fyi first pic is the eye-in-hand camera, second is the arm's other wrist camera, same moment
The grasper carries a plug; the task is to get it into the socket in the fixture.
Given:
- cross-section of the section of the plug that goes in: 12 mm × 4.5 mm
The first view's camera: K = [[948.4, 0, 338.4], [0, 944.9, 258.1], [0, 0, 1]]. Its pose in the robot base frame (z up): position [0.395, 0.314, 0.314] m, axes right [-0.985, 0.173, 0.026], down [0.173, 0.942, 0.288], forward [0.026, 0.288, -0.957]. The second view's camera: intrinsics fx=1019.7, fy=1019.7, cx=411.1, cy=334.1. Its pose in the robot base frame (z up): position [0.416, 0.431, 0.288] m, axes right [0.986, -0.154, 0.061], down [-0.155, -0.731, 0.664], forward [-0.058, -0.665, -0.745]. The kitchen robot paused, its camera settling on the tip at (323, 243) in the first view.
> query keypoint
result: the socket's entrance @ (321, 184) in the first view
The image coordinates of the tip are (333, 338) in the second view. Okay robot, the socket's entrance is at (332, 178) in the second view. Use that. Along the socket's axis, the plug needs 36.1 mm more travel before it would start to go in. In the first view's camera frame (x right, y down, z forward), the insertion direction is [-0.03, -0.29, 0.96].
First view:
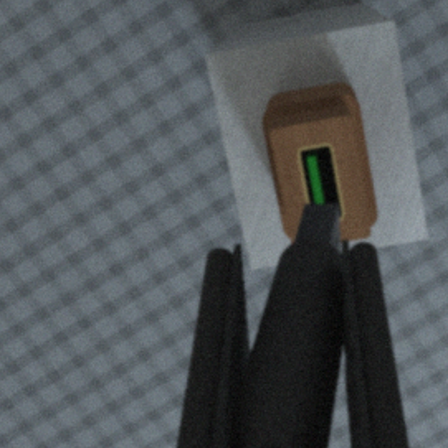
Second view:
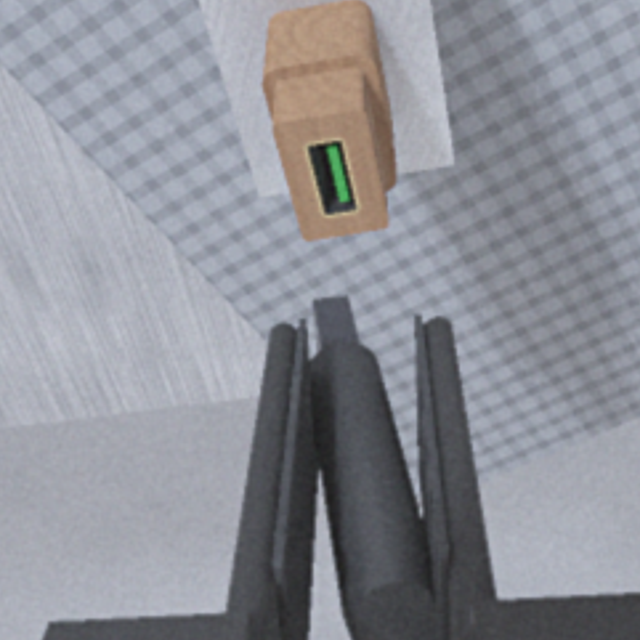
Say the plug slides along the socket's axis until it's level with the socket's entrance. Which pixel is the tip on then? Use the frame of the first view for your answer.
(321, 185)

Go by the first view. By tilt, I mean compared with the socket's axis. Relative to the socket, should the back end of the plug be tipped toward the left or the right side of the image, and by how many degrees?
Toward the right side, 6 degrees

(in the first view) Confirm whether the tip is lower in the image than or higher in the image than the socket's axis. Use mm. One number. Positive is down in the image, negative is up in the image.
0.1

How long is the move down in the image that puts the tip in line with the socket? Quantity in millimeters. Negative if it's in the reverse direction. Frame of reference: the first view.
-0.1

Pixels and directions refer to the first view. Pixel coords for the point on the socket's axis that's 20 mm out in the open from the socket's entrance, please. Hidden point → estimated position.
(322, 213)

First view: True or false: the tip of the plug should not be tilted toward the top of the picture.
True

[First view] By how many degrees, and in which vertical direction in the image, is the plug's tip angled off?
11° up

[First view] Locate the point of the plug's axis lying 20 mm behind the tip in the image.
(306, 323)

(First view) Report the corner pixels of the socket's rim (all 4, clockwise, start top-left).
(299, 150), (330, 145), (343, 217), (312, 223)

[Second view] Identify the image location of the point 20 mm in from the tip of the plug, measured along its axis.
(353, 432)

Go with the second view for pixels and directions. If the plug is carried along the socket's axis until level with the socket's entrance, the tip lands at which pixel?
(332, 177)

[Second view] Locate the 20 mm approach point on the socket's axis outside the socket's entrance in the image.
(333, 260)

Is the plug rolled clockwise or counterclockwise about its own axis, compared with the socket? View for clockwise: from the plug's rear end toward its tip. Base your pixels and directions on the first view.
Clockwise

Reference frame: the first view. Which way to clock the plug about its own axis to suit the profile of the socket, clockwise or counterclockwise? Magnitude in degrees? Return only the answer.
8° counterclockwise

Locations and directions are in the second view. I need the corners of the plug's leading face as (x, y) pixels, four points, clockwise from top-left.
(311, 298), (348, 294), (354, 377), (319, 381)

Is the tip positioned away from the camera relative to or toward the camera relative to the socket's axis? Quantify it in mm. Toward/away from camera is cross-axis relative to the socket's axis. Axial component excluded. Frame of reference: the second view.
0.1 mm toward
